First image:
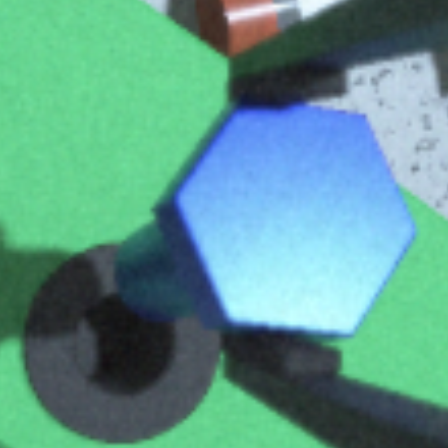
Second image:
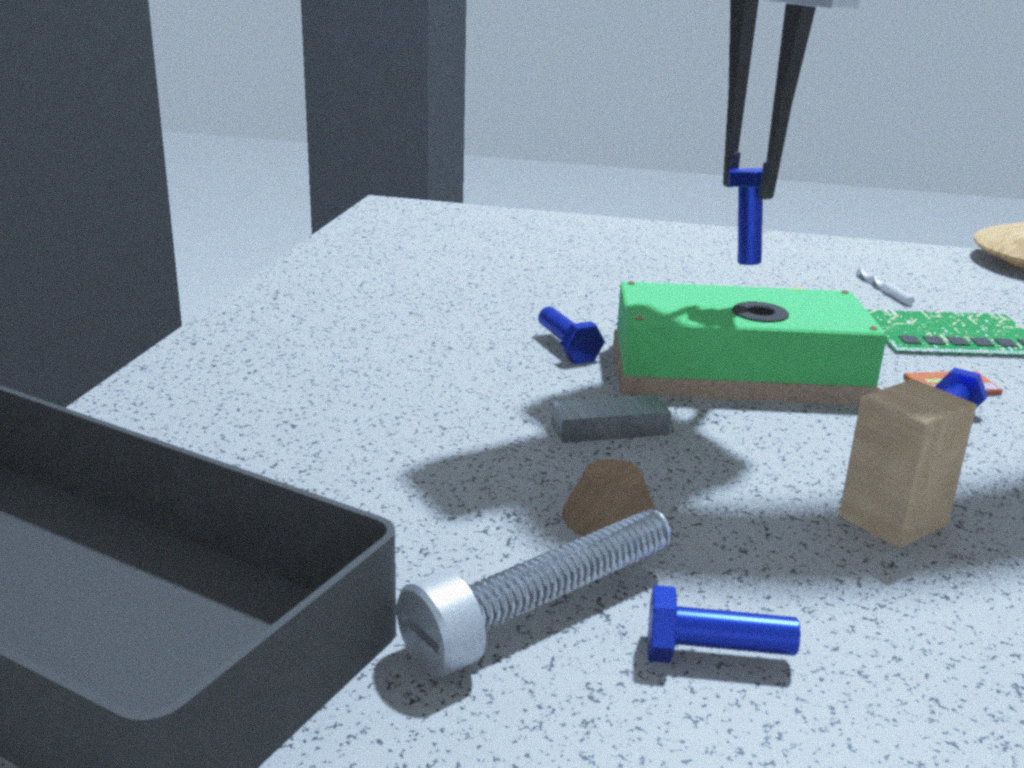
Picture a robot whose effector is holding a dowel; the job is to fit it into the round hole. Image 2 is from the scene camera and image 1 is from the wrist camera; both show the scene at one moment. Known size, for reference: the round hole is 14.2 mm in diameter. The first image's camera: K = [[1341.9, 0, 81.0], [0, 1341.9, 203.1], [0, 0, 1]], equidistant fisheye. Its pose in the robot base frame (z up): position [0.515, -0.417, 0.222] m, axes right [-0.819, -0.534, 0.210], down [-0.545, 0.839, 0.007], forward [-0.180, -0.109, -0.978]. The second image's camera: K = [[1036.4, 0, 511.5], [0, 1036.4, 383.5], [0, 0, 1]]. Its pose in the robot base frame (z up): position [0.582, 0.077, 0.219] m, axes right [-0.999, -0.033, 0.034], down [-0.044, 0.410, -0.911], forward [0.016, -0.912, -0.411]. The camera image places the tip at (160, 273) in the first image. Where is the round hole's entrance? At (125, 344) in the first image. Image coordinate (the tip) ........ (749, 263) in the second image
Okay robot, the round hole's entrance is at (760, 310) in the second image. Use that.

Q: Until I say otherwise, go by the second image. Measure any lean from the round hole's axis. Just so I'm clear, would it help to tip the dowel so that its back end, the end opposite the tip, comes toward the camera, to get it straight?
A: Yes
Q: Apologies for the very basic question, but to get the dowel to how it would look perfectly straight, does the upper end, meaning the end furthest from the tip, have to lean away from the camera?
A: No
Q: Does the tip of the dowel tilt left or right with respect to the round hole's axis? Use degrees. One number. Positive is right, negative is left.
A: +7
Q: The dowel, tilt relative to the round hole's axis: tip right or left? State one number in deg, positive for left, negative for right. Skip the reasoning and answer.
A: -7
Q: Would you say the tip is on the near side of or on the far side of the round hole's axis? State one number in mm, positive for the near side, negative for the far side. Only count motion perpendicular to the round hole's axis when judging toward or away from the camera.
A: -7.3
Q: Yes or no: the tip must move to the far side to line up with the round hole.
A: no
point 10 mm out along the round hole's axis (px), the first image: (143, 352)
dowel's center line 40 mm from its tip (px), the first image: (273, 226)
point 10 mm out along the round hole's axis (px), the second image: (763, 291)
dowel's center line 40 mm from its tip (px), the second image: (750, 184)
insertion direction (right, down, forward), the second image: [-0.03, 0.91, 0.41]
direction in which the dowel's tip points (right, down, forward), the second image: [0.05, 0.96, 0.27]
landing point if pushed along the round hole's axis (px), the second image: (744, 303)
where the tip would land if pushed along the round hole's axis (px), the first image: (119, 264)
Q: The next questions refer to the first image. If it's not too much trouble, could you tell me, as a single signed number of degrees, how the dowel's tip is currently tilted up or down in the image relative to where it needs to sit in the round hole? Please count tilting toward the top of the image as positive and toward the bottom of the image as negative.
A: -10°
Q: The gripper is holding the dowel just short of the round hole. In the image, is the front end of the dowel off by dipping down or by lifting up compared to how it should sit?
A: down
